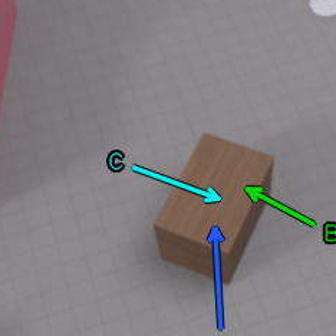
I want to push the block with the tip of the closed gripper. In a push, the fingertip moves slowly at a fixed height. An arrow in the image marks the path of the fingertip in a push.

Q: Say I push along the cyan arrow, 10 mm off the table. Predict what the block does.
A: It slides, and turns clockwise by about 30° (seen from above).
